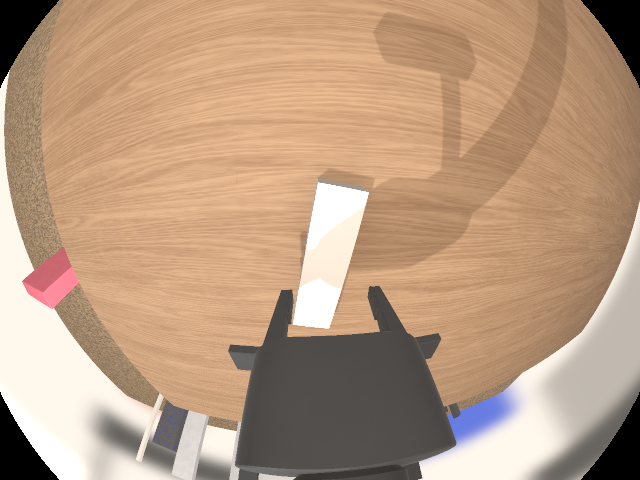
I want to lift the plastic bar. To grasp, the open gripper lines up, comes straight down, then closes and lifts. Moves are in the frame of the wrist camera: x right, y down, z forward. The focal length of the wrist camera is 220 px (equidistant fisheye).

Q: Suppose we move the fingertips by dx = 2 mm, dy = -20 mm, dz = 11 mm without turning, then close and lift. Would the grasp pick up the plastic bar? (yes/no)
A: yes

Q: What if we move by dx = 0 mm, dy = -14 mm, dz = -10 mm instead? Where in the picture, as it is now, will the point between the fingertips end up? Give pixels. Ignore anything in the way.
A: (331, 278)

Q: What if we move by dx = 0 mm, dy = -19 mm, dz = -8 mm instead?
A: (331, 271)
